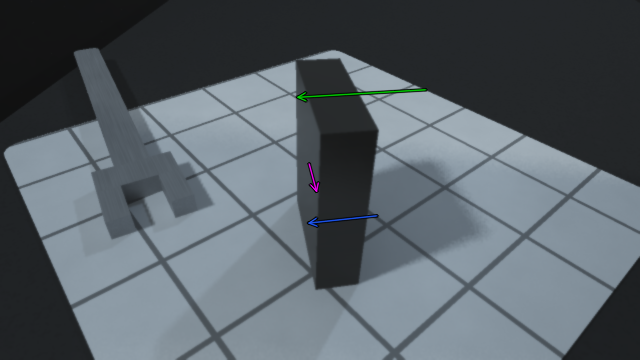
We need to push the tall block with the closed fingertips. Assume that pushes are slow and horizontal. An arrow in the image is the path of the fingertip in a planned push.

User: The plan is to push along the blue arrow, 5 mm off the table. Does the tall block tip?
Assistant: No
